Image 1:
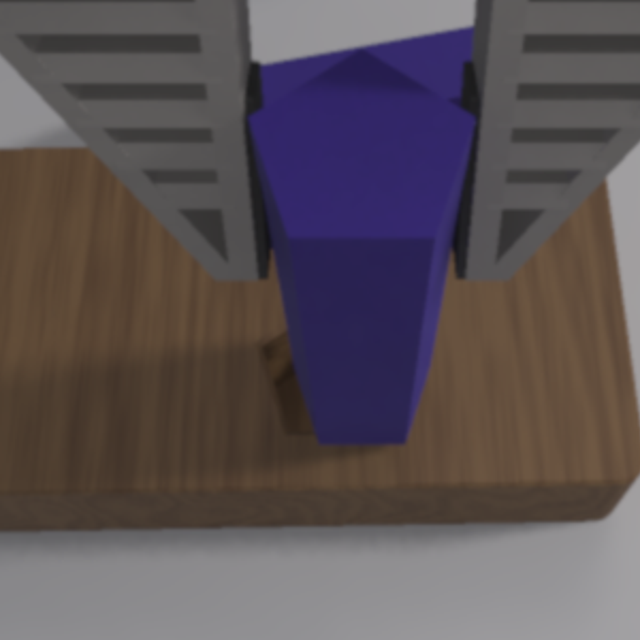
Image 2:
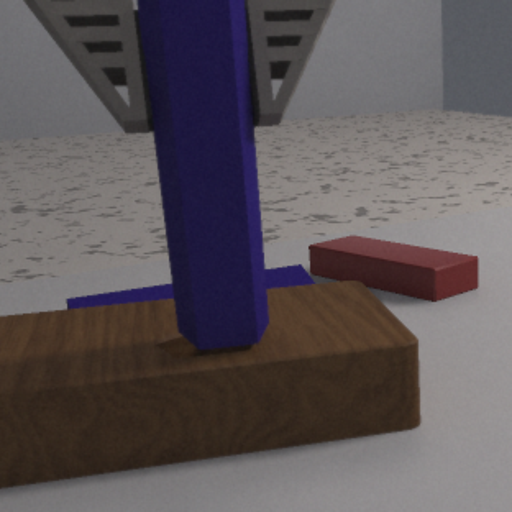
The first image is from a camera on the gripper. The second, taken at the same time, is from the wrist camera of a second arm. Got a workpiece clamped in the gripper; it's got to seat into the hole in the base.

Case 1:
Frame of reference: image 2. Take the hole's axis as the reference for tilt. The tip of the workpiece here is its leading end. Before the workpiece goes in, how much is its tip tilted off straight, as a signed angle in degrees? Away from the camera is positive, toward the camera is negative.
+5°

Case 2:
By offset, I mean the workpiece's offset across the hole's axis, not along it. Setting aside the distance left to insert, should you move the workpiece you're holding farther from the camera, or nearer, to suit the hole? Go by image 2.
Farther

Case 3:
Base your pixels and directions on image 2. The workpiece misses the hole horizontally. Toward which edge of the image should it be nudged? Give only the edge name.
left

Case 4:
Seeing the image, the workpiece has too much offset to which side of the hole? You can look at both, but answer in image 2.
The right

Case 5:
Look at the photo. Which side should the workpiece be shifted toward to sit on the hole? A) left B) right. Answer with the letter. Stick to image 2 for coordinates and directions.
A
